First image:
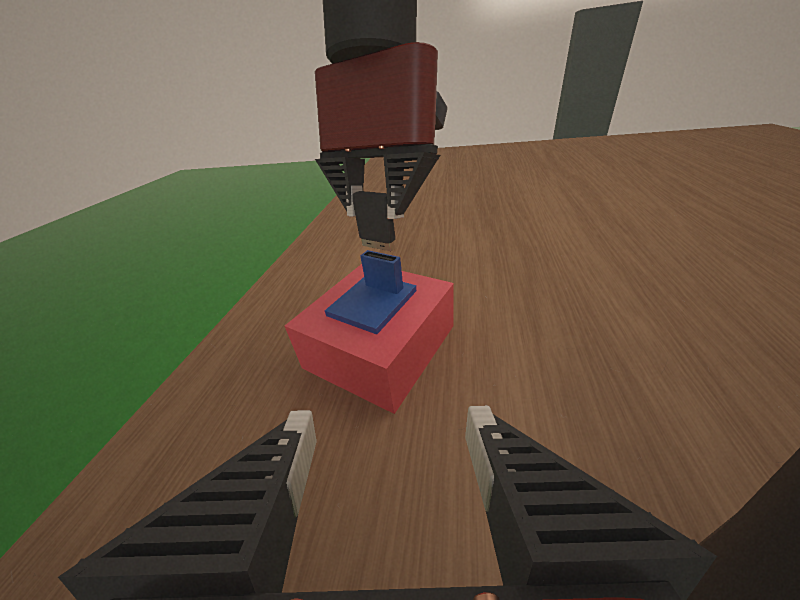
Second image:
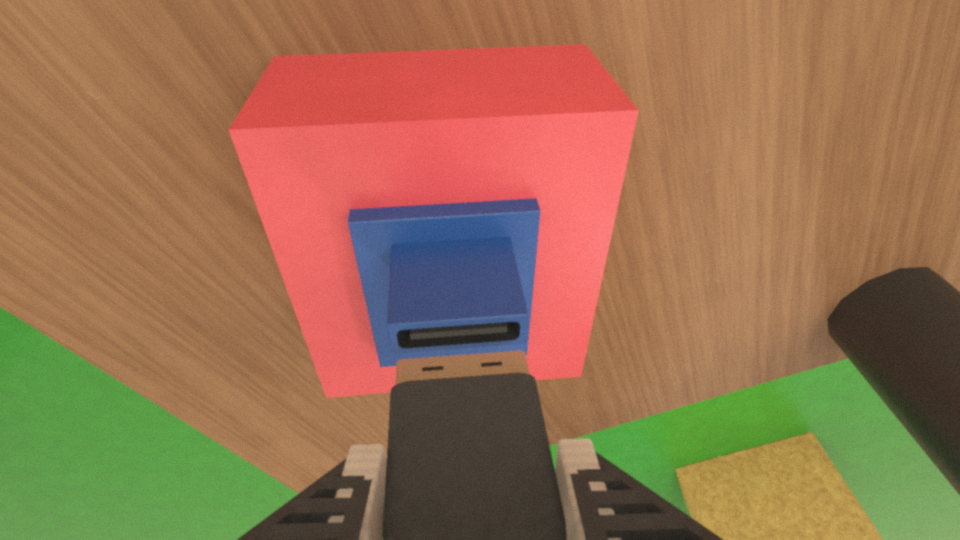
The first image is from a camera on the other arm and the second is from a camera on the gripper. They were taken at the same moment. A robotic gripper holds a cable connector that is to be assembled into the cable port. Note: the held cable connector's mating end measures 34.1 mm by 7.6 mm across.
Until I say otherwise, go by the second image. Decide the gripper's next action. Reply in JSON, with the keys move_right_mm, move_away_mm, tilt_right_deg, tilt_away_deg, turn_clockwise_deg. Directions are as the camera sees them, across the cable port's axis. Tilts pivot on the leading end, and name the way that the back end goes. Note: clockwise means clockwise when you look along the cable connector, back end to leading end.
{"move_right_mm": 0.0, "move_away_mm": 0.0, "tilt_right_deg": 0, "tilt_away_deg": 0, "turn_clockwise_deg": 0}
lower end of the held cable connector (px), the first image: (378, 246)
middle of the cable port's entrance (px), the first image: (379, 256)
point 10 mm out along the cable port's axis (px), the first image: (378, 246)
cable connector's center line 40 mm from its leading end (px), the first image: (372, 205)
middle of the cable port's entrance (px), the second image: (459, 335)
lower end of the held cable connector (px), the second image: (461, 363)
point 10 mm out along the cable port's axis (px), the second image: (461, 363)
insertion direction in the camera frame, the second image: [-0.09, -0.66, 0.74]
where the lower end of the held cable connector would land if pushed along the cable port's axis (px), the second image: (459, 335)
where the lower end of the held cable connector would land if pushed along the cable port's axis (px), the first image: (379, 256)
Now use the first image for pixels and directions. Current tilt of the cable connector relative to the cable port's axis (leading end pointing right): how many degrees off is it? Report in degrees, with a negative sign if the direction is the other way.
0
